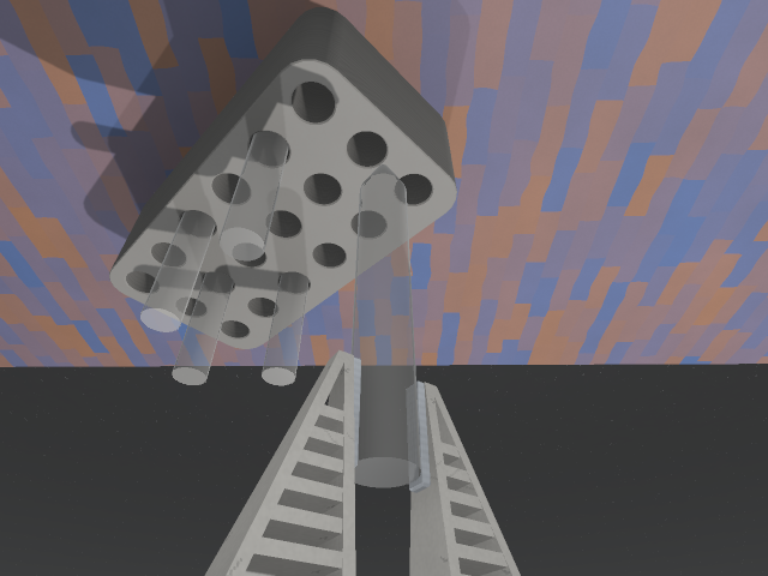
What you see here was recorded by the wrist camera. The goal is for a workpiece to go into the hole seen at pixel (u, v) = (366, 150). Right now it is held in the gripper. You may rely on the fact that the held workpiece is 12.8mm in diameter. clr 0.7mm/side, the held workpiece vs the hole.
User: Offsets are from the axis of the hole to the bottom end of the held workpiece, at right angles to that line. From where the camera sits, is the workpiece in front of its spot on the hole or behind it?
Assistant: in front
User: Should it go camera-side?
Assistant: No.
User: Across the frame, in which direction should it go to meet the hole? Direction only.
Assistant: left
